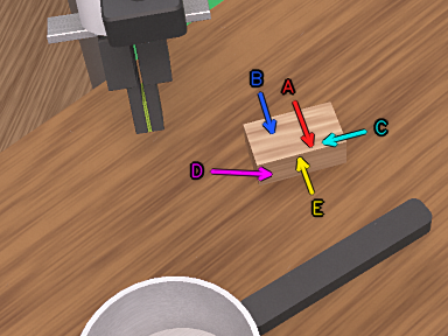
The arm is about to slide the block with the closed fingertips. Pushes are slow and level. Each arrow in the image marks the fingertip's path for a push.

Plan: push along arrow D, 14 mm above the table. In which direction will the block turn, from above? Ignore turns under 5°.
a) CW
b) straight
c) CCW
c

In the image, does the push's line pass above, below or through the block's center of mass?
Below it

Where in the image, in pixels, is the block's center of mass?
(295, 143)

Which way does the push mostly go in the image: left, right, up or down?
right

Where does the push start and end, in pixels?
From (212, 171) to (269, 174)
